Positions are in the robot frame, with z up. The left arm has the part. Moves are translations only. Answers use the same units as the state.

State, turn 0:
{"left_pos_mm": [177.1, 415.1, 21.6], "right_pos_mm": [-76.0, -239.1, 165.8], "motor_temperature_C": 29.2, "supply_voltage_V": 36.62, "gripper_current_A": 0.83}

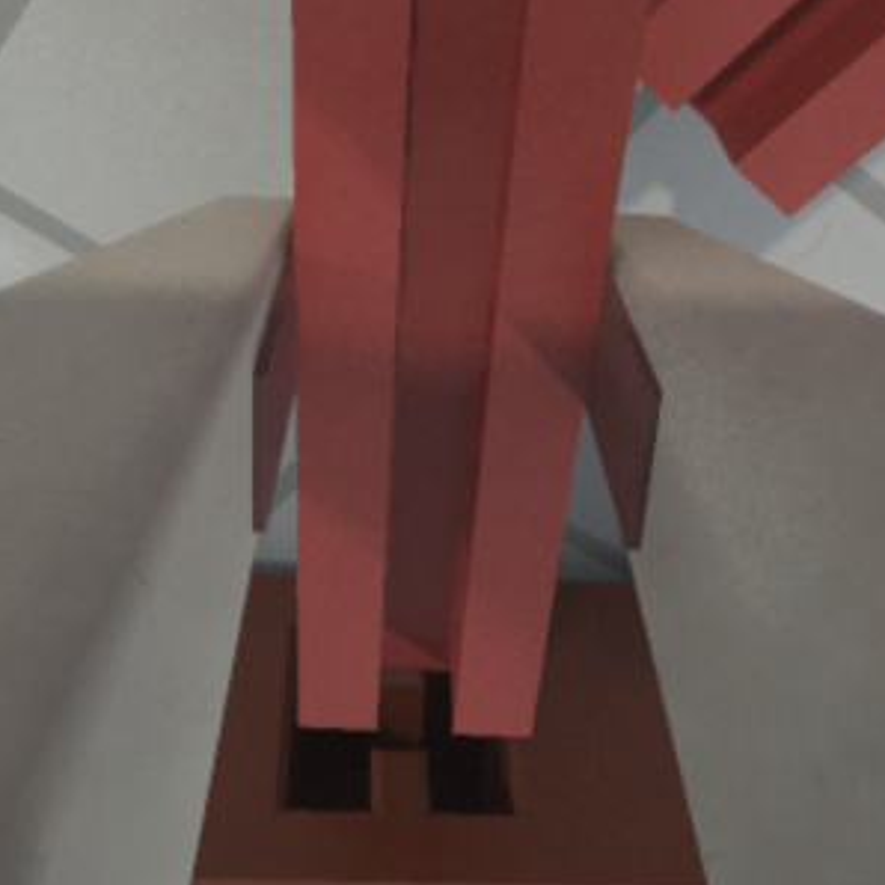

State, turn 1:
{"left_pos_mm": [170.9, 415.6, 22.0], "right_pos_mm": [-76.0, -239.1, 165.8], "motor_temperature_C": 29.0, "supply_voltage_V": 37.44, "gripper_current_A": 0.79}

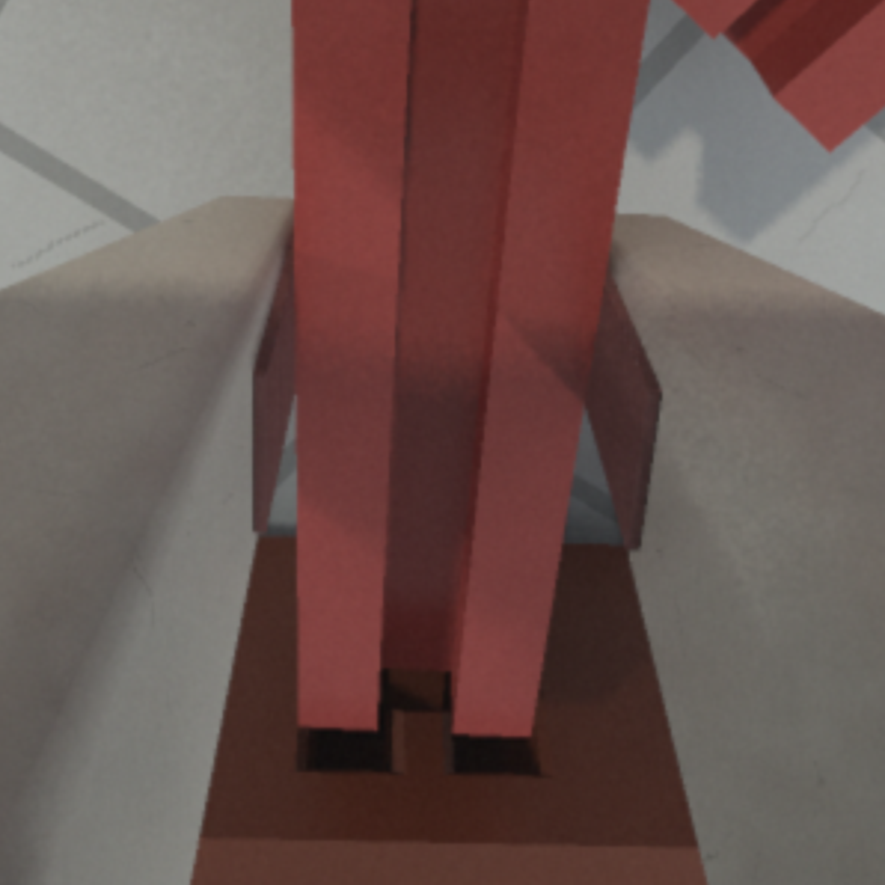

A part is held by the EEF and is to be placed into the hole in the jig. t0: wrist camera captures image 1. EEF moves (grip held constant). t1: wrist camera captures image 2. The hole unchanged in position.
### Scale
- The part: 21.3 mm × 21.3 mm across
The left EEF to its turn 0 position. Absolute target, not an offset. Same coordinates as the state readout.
[177.1, 415.1, 21.6]
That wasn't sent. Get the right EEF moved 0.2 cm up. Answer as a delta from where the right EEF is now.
[0.0, 0.0, 2.0]
